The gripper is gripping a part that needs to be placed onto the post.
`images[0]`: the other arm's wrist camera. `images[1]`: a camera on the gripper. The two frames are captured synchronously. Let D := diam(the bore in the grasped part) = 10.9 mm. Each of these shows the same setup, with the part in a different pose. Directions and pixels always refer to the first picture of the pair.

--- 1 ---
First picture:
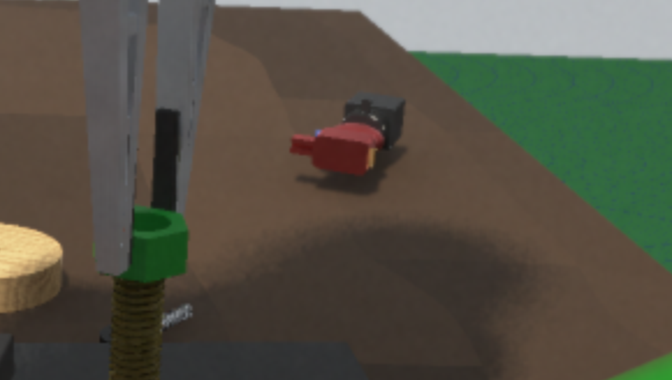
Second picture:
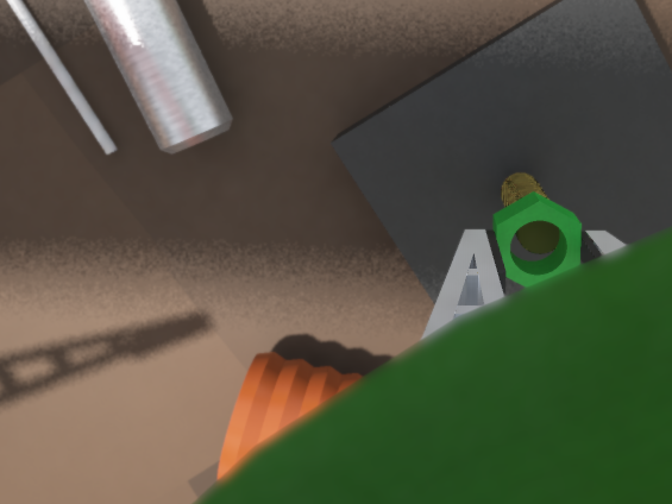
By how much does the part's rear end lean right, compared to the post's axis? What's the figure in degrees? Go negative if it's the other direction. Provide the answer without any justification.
0
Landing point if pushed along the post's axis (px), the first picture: (139, 265)

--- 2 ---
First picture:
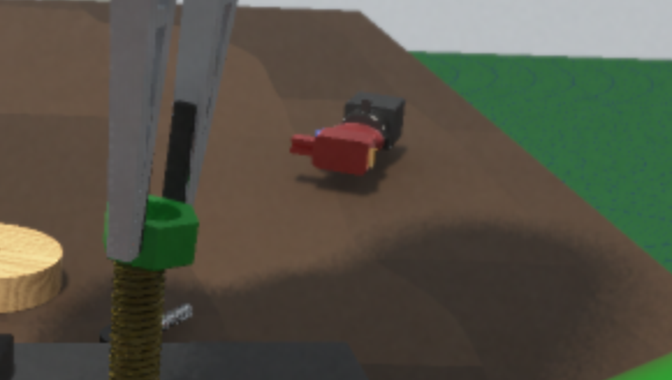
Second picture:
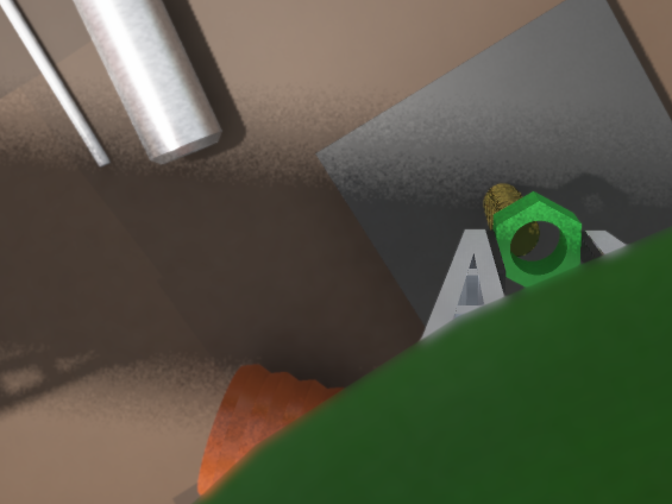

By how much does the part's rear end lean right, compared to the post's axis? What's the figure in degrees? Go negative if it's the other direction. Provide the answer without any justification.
+4
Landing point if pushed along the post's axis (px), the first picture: (147, 257)
